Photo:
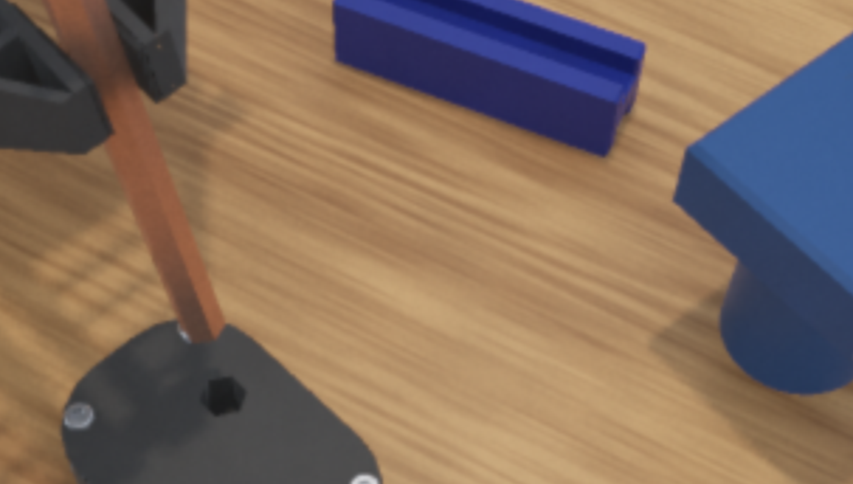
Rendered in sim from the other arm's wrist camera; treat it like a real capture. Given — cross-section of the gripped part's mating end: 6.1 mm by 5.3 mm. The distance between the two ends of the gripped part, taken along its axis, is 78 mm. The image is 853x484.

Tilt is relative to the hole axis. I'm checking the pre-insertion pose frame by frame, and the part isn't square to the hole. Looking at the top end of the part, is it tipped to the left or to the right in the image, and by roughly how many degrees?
To the left, about 6°
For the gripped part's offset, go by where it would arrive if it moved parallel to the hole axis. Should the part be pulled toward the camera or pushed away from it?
pulled
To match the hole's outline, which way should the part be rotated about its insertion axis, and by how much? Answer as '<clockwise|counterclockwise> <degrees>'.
counterclockwise 10
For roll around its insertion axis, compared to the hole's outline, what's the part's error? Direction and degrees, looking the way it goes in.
Clockwise 10°
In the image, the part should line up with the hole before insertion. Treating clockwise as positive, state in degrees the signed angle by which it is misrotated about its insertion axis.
+10°
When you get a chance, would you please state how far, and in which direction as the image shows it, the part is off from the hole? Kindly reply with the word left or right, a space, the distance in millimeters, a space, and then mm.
left 0.7 mm
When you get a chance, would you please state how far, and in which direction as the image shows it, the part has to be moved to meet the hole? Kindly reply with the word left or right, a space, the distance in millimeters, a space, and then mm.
right 0.7 mm
